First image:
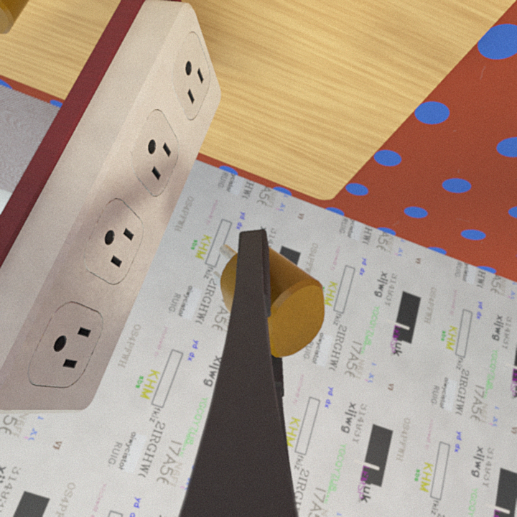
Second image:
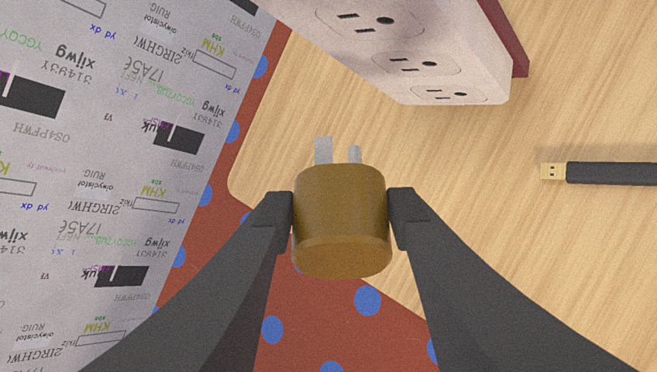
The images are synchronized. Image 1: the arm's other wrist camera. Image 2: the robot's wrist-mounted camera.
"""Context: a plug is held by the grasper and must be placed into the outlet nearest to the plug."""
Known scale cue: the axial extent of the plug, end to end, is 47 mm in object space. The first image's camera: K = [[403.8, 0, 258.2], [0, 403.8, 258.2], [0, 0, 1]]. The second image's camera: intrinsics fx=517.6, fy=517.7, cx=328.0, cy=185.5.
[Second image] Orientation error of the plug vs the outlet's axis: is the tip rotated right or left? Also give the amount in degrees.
8 deg left

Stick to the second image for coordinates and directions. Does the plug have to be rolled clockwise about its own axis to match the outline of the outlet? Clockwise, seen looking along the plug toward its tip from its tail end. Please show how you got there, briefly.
Across its tip, its midline runs from (315, 149) to (361, 148)
Matched to the outlet, that would run from (318, 156) to (358, 141)
So it's rolled about 27° clockwise
=> No

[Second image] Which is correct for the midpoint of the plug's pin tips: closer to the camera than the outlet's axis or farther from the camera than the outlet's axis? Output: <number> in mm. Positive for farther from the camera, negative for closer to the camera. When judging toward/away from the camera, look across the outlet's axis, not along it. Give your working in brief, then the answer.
The second image: tip at (338, 149), outlet at (369, 22)
The first image: tip at (225, 260), outlet at (116, 243)
Let g be the gap along the axis, d the offset away from the second image's camera, and s the offset to the right in the second image
s ≈ -5.0 mm
In the second image it looks 44.6 mm out along the axis: 0.92 g + 0.38 d + 0.01 s = 44.6
In the first image it looks -5.1 mm across the axis (down is positive): -0.72 d - 0.7 s = -5.1
Solving: g = 43.6 mm, d = 11.9 mm
=> 11.9

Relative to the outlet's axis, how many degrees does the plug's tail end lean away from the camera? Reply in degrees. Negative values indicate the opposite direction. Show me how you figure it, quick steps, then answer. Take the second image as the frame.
If it were straight, the plug would be seen about 81° from end-on
It's seen about 48° from end-on
Its tail end leans 81 - 48 = 33° closer to the camera, so its tip points farther from the camera
=> -33
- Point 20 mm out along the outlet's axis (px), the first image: (159, 255)
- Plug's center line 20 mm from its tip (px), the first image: (253, 283)
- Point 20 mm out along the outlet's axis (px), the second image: (362, 78)
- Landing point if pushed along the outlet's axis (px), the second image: (354, 33)
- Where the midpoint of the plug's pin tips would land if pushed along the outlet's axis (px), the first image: (135, 236)

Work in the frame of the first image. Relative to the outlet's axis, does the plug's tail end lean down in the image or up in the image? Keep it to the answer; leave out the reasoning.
Down

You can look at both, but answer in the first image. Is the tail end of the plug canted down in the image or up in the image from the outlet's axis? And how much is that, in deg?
17 deg down

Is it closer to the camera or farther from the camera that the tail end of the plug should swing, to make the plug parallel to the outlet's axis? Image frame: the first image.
Farther

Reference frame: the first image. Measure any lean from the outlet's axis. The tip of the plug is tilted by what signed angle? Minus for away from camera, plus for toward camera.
-30°
